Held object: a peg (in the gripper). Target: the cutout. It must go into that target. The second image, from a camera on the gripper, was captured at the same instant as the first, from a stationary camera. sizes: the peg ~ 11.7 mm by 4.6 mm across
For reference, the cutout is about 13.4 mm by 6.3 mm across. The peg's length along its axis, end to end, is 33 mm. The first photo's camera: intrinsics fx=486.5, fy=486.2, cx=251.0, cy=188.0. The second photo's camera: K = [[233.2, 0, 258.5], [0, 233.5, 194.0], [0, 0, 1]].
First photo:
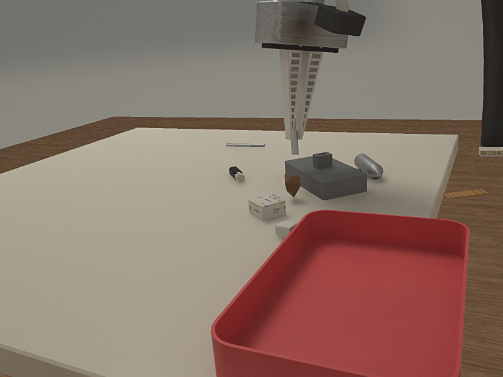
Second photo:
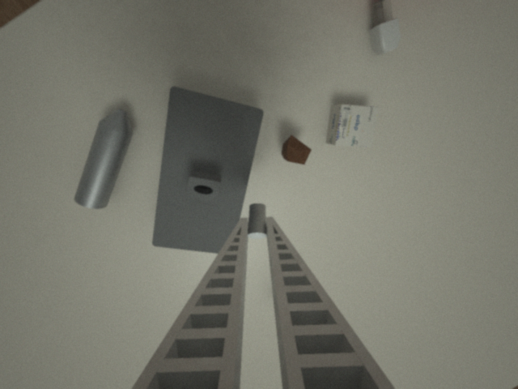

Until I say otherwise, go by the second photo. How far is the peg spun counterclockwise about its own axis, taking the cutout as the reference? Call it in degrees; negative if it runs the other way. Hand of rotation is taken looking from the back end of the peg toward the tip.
14

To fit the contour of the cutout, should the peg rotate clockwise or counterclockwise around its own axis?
Clockwise

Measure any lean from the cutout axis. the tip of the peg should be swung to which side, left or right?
left

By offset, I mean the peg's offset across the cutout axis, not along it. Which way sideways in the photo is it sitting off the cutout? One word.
right

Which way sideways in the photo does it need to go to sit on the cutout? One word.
left

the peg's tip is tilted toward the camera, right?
yes

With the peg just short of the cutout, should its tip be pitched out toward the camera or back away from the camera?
Back away from the camera

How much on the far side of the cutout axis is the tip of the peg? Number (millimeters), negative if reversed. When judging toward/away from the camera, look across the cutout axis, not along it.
16.1
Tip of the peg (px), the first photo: (295, 154)
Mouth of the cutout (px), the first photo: (322, 154)
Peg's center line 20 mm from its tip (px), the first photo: (294, 139)
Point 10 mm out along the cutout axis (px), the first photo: (322, 147)
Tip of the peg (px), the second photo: (257, 205)
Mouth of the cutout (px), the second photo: (203, 189)
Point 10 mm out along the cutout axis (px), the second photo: (202, 194)
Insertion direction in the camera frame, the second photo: [-0.16, -0.31, 0.94]
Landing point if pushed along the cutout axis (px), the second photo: (256, 203)
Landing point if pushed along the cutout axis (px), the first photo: (295, 158)
